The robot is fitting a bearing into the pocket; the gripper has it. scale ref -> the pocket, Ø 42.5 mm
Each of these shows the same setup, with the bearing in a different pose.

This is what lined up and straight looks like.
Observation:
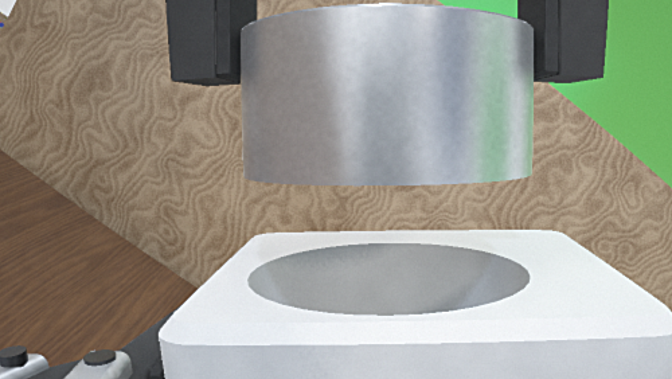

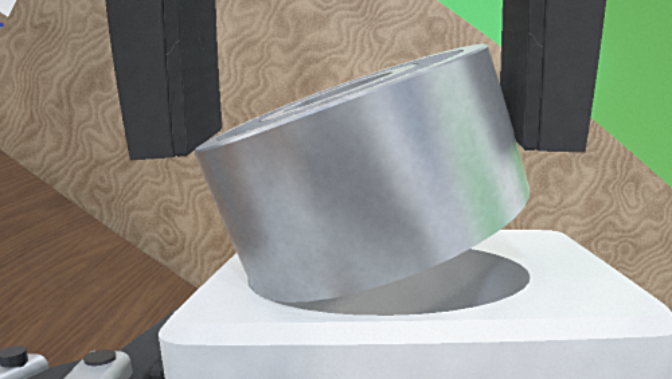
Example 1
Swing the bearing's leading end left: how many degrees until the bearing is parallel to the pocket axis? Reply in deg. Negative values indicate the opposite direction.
+19

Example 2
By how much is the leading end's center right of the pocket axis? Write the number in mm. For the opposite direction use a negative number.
0

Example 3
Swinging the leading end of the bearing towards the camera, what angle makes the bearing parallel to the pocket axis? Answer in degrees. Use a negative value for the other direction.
+7

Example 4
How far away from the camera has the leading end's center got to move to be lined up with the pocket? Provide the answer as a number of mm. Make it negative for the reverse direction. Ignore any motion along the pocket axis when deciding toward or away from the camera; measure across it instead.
+3

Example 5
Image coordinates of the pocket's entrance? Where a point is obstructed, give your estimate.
(388,271)
